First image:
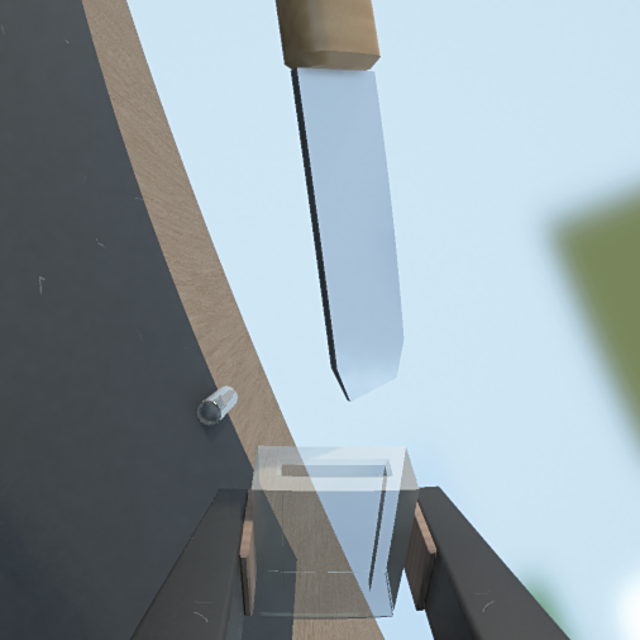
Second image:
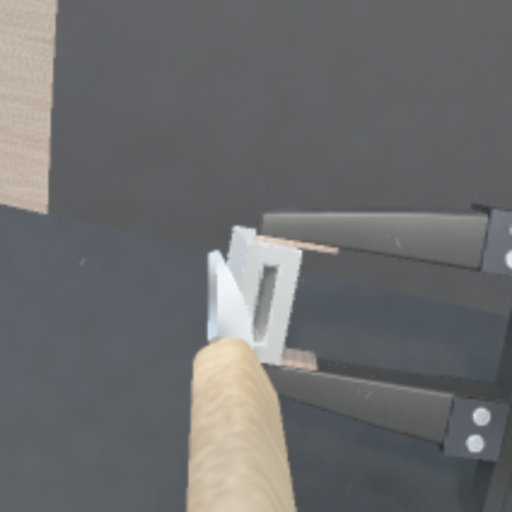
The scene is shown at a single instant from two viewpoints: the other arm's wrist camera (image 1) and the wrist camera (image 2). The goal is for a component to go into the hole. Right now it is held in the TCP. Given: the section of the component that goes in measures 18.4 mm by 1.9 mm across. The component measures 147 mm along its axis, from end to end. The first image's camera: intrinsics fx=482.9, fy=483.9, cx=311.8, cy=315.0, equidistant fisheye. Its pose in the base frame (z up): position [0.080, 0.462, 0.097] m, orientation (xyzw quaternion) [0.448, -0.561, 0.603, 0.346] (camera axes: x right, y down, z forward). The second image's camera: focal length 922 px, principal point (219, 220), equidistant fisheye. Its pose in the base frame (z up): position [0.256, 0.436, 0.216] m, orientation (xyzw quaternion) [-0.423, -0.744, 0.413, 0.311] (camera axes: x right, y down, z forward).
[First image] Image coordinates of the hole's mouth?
(334, 467)
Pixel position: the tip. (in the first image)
(372, 388)
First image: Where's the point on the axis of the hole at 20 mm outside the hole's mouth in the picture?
(339, 375)
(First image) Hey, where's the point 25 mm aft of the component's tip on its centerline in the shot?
(360, 268)
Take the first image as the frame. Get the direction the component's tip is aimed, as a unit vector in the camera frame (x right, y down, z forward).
[0.13, 0.95, 0.29]
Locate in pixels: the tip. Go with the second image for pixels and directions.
(229, 275)
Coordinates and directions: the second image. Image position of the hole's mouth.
(264, 305)
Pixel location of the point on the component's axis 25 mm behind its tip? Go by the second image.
(231, 309)
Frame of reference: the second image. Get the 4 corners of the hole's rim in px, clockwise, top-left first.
(264, 265), (279, 268), (264, 343), (249, 341)
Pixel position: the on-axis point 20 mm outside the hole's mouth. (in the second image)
(274, 321)
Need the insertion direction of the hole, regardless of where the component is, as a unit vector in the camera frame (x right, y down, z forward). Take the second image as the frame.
[-0.08, -0.10, 0.99]
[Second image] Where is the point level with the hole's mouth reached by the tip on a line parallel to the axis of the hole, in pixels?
(225, 267)
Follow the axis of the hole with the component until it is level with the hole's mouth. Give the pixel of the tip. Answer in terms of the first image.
(368, 434)
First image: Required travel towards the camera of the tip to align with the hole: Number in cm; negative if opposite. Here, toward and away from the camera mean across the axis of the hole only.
1.26
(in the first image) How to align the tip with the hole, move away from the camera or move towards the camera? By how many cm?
1.26 cm towards
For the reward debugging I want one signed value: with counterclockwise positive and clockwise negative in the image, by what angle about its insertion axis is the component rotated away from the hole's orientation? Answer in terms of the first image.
37°
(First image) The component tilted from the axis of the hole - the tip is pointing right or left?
right
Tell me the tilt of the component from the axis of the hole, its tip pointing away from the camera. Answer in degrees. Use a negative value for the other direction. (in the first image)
-1
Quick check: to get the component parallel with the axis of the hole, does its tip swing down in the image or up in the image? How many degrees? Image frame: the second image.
8 deg down
